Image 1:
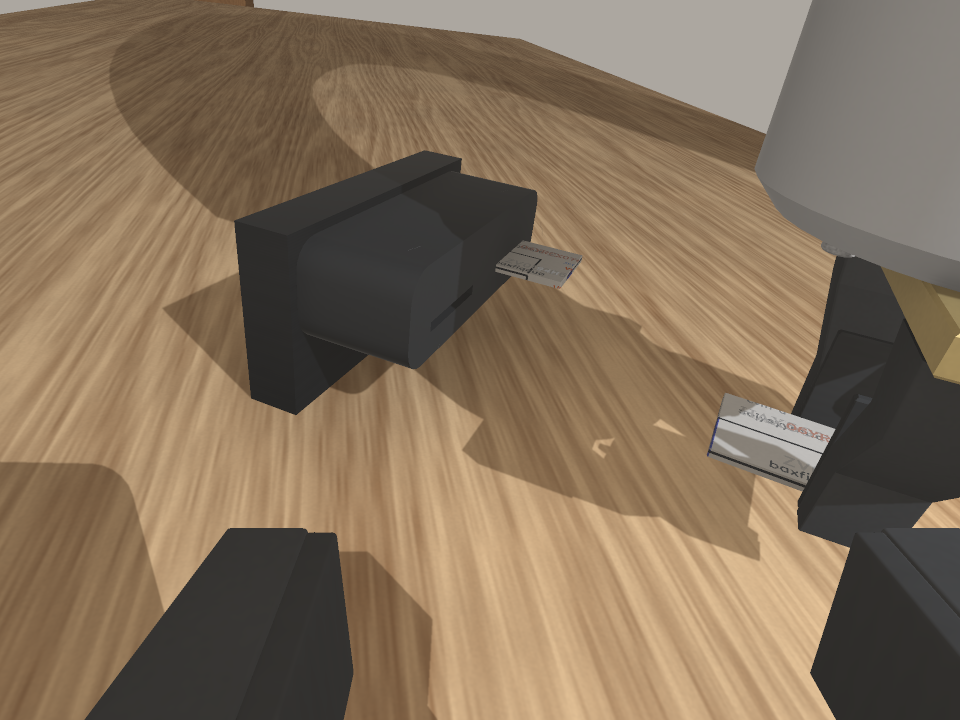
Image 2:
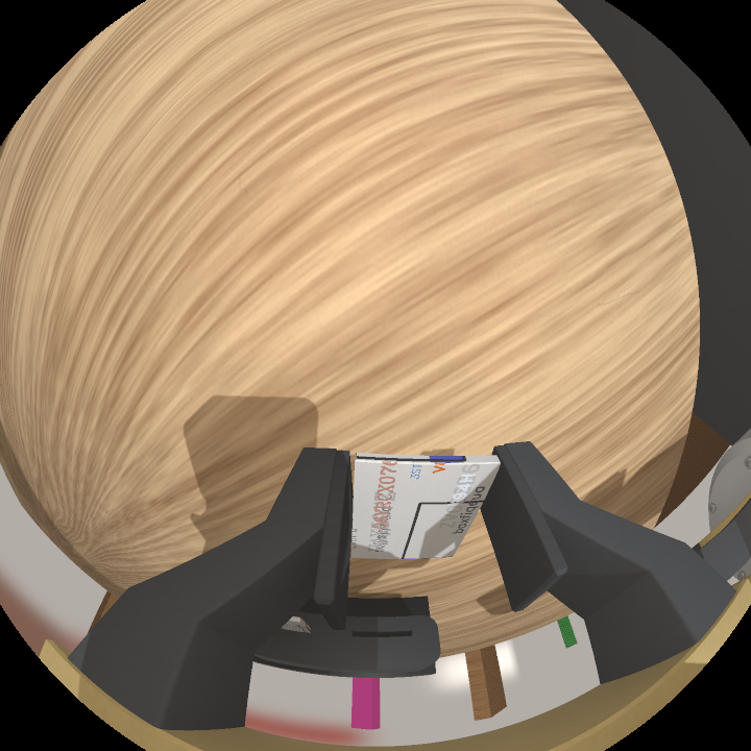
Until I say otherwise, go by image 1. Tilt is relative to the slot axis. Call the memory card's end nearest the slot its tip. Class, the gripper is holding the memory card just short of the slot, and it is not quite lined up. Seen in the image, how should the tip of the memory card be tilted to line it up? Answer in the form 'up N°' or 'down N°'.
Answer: down 2°
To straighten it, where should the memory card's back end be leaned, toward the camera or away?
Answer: It should be leaned away from the camera.
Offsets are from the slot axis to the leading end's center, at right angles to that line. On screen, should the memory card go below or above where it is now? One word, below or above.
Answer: above
